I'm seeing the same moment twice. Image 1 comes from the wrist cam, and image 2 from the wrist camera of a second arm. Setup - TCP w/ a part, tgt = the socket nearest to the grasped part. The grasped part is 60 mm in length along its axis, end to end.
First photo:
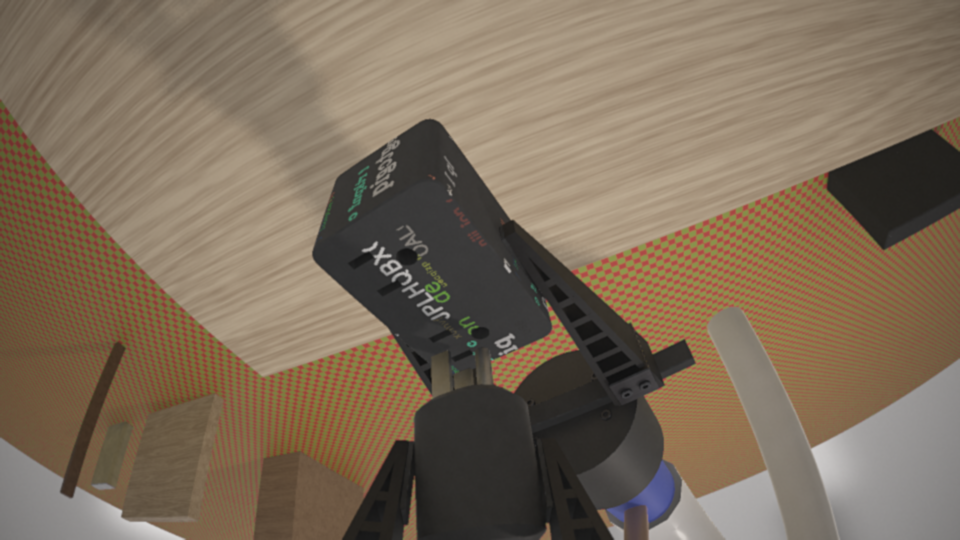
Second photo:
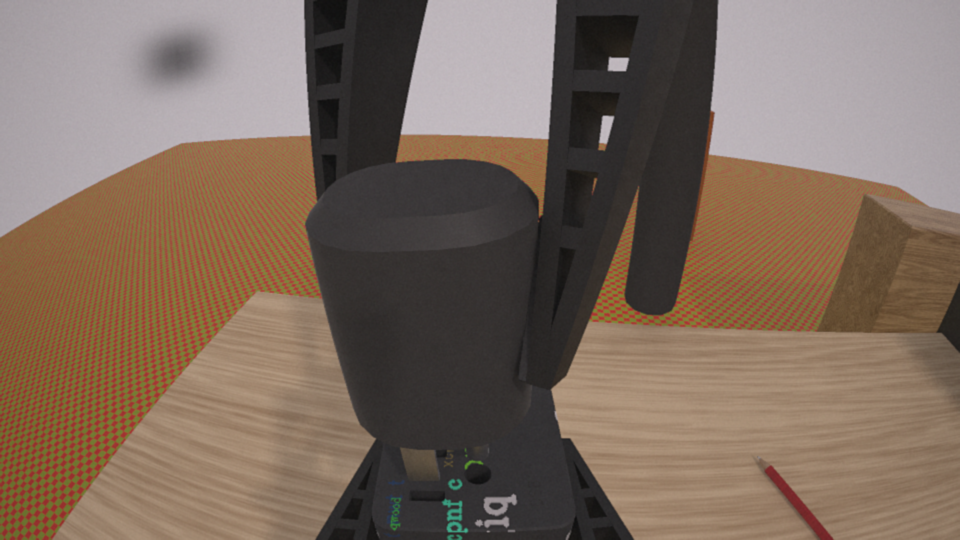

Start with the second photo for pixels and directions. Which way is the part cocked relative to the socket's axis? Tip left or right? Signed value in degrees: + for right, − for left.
2.6
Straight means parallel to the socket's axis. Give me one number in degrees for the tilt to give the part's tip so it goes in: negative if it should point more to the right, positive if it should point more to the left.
+2.6°
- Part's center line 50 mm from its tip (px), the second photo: (425, 246)
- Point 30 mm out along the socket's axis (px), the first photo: (471, 420)
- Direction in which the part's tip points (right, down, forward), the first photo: [-0.09, -0.70, 0.71]
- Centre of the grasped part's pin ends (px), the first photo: (465, 357)
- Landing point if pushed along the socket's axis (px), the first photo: (464, 340)
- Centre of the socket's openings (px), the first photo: (464, 340)
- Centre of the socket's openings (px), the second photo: (451, 473)
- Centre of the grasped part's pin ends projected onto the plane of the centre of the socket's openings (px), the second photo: (451, 473)
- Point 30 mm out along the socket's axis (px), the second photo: (446, 373)
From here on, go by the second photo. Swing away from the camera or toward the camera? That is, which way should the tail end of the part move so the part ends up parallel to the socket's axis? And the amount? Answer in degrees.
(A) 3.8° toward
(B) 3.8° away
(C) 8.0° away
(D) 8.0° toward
B
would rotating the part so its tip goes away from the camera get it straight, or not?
no
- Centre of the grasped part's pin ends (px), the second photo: (450, 454)
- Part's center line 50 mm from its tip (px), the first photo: (479, 513)
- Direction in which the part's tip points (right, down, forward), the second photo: [0.03, 0.87, 0.50]
